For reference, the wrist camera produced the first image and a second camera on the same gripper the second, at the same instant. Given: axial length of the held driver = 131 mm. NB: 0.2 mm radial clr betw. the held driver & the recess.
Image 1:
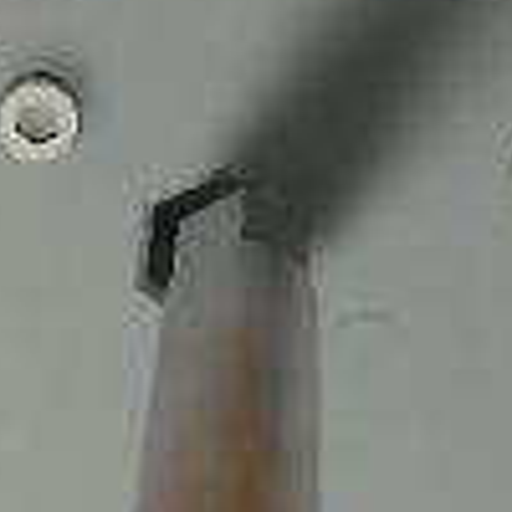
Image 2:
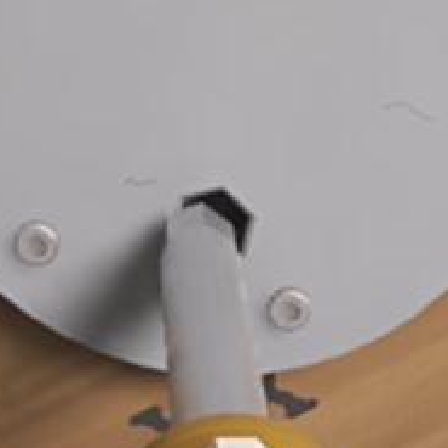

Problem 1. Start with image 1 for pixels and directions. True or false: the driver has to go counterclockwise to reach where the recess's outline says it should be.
False.

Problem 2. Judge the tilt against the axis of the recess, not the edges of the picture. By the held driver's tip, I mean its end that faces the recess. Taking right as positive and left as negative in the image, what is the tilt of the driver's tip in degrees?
4°

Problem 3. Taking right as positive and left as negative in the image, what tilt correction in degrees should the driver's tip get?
-4°

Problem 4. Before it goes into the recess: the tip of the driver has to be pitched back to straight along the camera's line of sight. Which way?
Away from the lens

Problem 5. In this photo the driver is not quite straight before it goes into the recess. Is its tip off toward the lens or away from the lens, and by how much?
Toward the lens, 2°

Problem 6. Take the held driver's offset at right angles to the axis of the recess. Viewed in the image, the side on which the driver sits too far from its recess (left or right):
Right

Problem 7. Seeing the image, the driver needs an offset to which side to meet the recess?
The left
